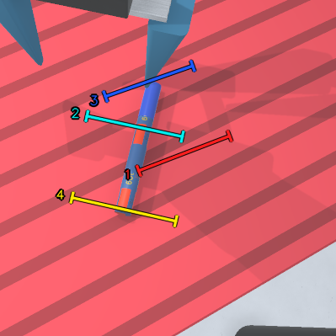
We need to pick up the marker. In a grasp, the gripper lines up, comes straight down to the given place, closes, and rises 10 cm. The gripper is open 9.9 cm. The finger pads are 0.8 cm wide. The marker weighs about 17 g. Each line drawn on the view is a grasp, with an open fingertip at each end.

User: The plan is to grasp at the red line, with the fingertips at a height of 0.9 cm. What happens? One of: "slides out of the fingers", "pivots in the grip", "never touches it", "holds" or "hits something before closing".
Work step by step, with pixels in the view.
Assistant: Open fingertips: (138, 170) and (229, 136)
Way in: a finger hits the marker at (135, 166).
Answer: hits something before closing
